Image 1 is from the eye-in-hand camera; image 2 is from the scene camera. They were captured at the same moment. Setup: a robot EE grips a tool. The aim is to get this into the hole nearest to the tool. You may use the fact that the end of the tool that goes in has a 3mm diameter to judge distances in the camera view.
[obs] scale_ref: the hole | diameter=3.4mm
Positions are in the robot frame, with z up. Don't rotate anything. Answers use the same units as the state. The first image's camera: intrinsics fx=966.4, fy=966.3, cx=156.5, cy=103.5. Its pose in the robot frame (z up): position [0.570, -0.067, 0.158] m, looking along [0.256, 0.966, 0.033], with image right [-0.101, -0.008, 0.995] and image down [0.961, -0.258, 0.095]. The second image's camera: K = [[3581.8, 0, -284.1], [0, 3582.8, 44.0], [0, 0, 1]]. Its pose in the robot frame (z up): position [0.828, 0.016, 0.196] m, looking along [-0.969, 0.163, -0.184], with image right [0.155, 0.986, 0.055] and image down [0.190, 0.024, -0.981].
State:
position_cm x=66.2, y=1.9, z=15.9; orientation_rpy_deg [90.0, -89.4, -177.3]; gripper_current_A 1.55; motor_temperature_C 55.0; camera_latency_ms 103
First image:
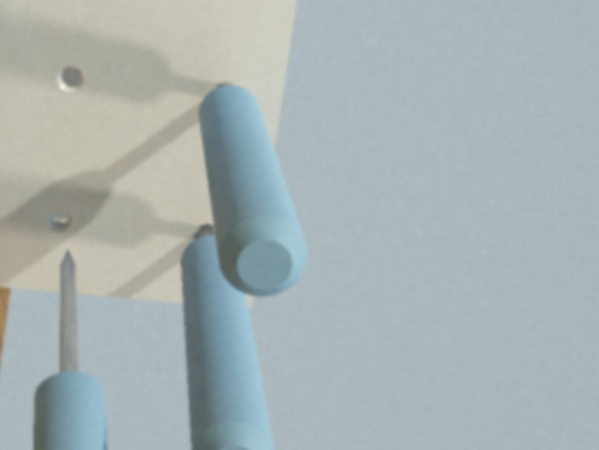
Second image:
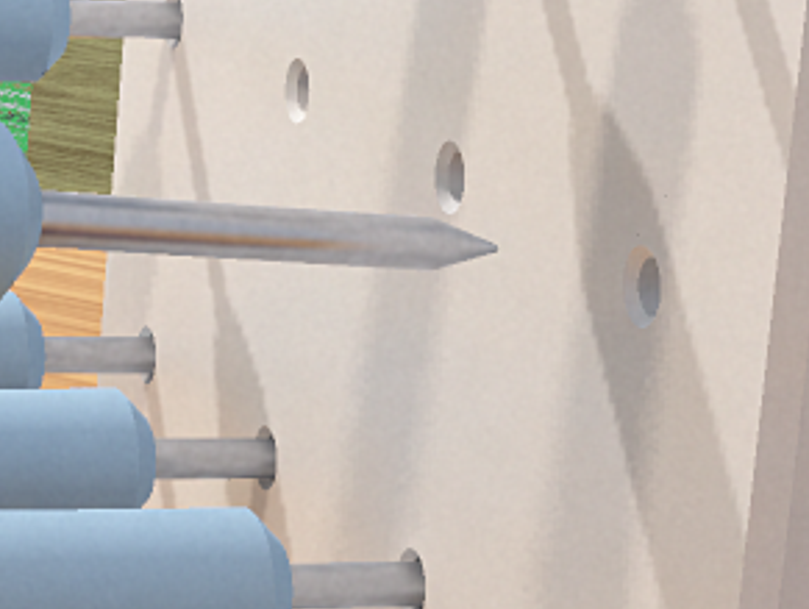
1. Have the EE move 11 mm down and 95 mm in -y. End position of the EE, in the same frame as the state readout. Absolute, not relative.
x=66.2, y=-7.6, z=14.8
